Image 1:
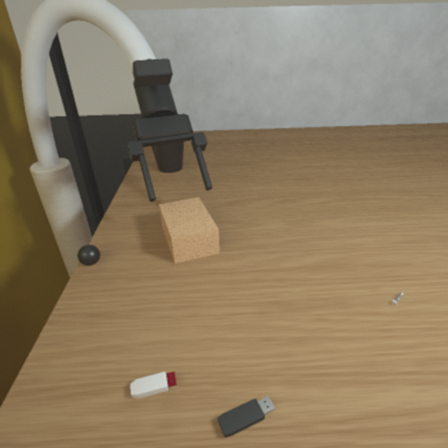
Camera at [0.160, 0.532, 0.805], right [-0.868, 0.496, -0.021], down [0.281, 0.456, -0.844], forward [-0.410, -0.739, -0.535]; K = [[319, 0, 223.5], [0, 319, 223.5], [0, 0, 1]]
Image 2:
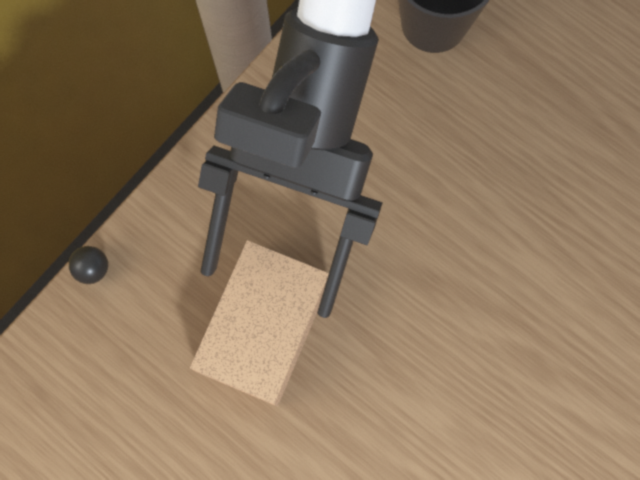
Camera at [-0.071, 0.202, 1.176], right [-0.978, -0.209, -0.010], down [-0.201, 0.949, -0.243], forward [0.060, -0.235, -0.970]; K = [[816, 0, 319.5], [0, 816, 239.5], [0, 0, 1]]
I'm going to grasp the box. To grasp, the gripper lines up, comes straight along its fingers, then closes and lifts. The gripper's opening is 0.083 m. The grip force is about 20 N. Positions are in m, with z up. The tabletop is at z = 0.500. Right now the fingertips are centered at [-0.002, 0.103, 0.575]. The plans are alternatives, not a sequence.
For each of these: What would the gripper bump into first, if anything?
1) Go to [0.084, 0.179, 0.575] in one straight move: Nothing
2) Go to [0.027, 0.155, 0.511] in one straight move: The box
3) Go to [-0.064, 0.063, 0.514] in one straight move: The box
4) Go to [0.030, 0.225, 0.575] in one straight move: Nothing
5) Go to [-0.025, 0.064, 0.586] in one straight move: Nothing
